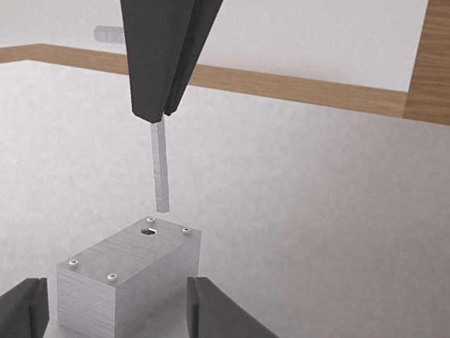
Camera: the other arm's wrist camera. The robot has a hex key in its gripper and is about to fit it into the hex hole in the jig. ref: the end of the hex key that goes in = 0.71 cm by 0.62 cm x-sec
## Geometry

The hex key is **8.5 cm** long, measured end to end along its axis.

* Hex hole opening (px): (148, 231)
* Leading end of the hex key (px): (163, 210)
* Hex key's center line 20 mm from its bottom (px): (160, 172)
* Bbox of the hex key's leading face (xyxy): [157, 207, 169, 213]
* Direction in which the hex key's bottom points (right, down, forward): [0.08, 0.85, 0.51]
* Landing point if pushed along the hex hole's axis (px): (162, 235)
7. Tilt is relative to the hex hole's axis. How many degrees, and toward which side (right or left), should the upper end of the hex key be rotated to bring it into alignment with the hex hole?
6.3° to the right
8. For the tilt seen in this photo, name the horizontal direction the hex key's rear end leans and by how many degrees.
Left, 6.3°
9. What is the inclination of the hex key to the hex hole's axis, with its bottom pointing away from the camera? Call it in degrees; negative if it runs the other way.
6.7
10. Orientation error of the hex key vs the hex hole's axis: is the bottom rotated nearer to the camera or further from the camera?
Further
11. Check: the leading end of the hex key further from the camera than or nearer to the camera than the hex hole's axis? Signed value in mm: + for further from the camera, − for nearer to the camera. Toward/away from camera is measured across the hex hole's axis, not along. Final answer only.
-3.7
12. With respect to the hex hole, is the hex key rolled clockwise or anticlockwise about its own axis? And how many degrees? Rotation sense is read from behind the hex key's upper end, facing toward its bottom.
Can't tell exactly from this view: somewhere between 11.0° clockwise and 21.0° anticlockwise. I'd look again from closer, or from another side.
